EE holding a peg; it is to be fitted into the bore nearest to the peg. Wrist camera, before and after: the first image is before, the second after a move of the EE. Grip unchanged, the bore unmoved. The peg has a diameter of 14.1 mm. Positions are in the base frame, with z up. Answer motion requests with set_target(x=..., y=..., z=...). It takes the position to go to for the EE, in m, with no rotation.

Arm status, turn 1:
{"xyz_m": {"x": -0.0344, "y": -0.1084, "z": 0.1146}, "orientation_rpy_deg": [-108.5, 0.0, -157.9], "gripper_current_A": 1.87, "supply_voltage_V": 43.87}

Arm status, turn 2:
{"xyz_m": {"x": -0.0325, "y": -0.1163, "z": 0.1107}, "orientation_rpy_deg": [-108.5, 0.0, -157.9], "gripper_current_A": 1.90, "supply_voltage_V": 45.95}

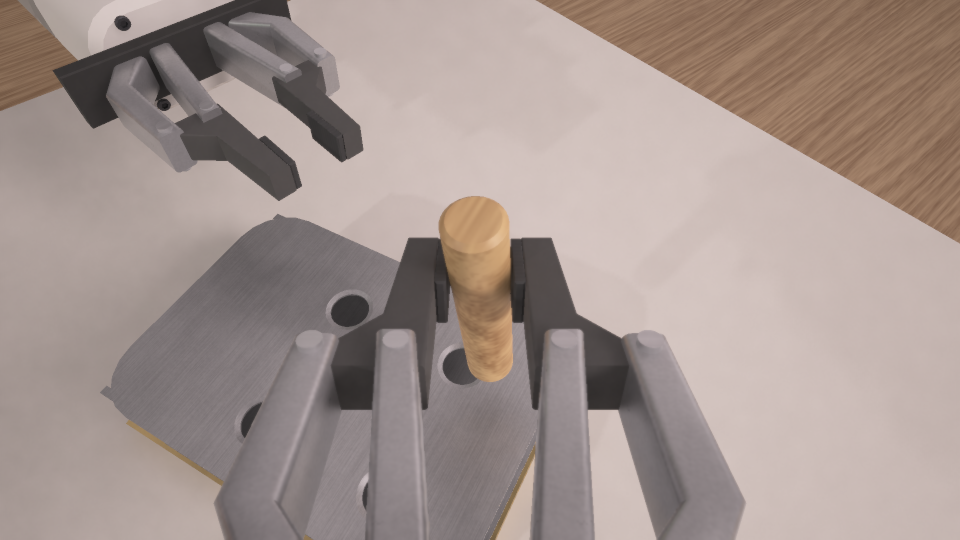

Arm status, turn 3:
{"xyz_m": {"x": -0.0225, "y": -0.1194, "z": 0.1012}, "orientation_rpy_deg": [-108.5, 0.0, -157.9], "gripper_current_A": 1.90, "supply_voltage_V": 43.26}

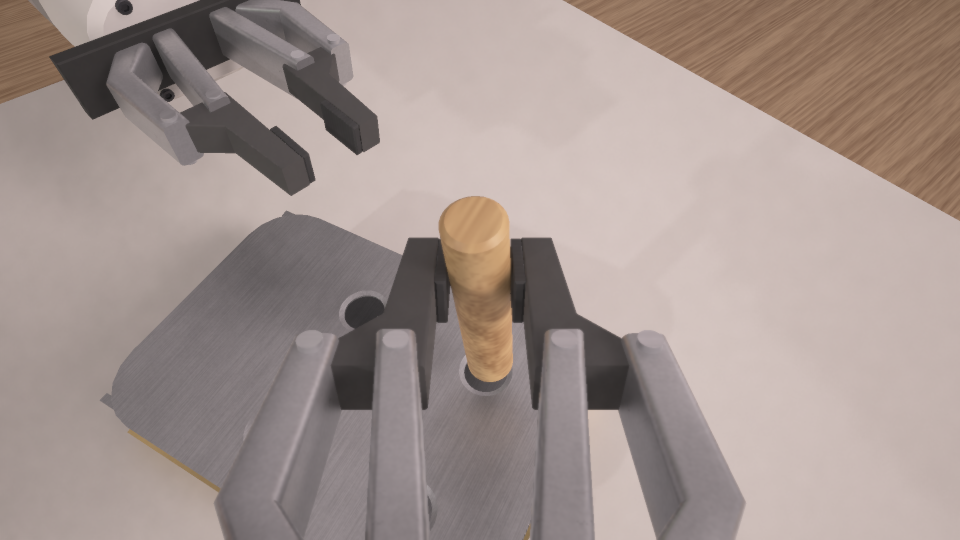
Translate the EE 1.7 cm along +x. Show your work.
Now at {"x": -0.0225, "y": -0.1194, "z": 0.1012}
Move by {"x": 0.0170, "y": 0.0000, "z": 0.0000}
x: -0.0225 + 0.0170 = -0.0055
y: -0.1194 + 0.0000 = -0.1194
z: 0.1012 + 0.0000 = 0.1012
So: set_target(x=-0.0055, y=-0.1194, z=0.1012)
